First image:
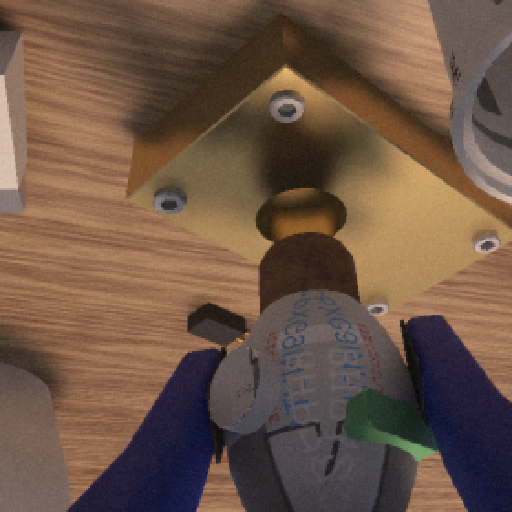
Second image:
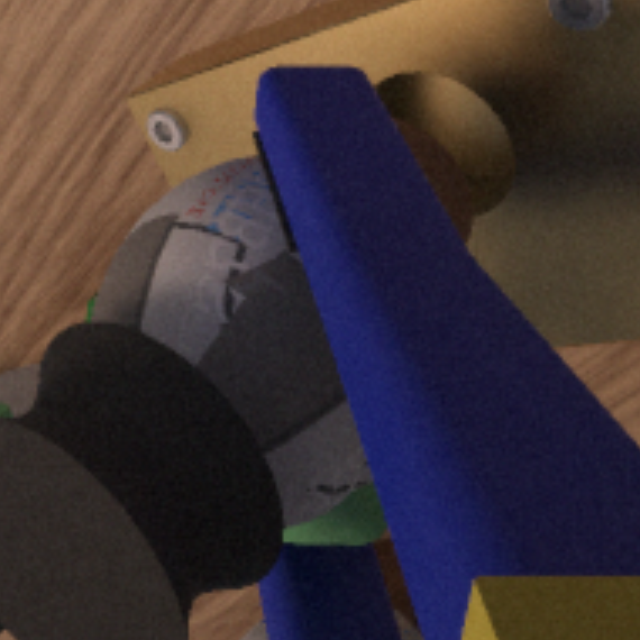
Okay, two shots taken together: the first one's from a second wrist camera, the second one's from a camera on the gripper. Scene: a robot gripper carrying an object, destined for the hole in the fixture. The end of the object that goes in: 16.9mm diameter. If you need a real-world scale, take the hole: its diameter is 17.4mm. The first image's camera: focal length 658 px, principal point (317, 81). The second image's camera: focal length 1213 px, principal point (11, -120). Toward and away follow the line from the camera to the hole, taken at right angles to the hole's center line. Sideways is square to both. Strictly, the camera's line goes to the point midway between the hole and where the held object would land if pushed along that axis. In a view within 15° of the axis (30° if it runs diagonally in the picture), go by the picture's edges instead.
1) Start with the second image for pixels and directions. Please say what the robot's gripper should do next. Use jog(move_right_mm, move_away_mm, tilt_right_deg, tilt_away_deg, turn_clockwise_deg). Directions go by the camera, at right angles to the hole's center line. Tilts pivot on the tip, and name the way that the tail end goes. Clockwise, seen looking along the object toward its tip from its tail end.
jog(0.0, 0.0, 0, 0, 0)
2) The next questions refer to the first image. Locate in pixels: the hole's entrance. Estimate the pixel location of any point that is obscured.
(301, 218)
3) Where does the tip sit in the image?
(305, 258)
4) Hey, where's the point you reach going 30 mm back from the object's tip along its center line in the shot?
(323, 434)
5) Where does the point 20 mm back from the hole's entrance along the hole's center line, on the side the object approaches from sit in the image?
(311, 315)
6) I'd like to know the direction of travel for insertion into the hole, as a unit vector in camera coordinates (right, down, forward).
[-0.10, -0.64, 0.76]
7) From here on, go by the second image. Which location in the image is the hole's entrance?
(433, 145)
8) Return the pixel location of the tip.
(399, 182)
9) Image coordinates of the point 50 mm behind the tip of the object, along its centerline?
(115, 495)
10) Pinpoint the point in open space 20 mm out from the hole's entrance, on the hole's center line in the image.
(350, 237)
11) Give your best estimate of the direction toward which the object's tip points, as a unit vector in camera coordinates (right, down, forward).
[0.65, -0.29, 0.70]
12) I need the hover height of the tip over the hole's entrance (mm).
8.7 mm
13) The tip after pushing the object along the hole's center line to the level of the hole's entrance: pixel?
(433, 145)
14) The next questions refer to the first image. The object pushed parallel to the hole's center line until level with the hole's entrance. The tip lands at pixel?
(301, 218)
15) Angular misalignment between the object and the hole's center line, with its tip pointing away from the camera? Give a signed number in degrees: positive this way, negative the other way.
0.0
